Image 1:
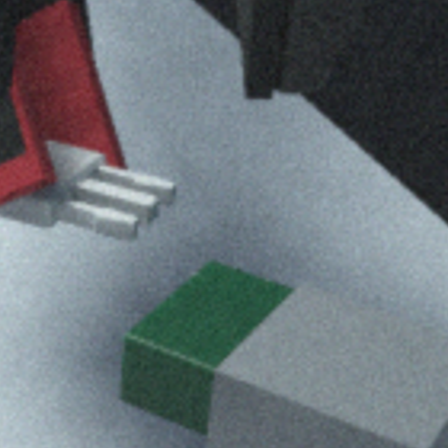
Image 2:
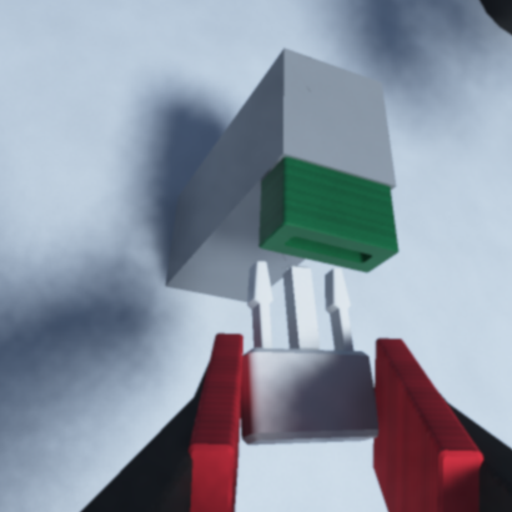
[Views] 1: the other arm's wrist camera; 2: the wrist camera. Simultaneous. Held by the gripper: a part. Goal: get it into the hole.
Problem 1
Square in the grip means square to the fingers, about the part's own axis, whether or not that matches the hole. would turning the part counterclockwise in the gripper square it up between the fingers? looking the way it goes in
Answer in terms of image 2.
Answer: yes
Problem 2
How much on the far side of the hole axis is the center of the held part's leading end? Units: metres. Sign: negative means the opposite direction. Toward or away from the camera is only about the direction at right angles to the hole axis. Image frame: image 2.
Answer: -0.0204
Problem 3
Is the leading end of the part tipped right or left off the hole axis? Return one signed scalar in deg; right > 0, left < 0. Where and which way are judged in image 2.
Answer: -5
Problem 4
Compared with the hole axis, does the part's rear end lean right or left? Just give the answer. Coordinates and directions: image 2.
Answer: right
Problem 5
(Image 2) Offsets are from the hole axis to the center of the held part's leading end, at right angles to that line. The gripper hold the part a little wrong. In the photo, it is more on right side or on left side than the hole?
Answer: Left side
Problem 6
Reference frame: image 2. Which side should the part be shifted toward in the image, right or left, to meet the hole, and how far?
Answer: Right, 7.9 mm
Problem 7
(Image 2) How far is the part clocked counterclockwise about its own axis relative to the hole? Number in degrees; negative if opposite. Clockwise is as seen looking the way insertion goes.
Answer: 2
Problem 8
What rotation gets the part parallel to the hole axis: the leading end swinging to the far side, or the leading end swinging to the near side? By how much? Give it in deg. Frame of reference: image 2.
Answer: far side, 4°
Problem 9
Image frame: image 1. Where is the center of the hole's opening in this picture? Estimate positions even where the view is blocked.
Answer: x=166, y=327
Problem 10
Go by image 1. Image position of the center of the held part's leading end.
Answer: x=154, y=212
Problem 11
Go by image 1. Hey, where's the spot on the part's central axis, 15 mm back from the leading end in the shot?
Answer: x=89, y=194
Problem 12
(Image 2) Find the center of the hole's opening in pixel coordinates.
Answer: x=329, y=250
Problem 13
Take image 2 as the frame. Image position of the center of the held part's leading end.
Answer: x=296, y=269
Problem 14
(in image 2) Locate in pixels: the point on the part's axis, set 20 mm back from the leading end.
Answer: x=306, y=367
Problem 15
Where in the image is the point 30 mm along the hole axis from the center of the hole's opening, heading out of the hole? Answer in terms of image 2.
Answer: x=335, y=374
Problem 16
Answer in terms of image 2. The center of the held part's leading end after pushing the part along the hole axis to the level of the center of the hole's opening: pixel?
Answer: x=295, y=212
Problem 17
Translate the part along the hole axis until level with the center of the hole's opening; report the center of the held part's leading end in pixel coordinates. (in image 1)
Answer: x=214, y=232
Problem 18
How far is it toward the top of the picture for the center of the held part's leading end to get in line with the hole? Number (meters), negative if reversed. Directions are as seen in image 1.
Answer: -0.0210
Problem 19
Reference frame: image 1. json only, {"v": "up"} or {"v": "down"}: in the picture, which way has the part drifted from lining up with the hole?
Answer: {"v": "up"}
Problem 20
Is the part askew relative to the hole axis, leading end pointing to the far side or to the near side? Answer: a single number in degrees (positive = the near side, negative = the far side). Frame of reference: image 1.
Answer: -5
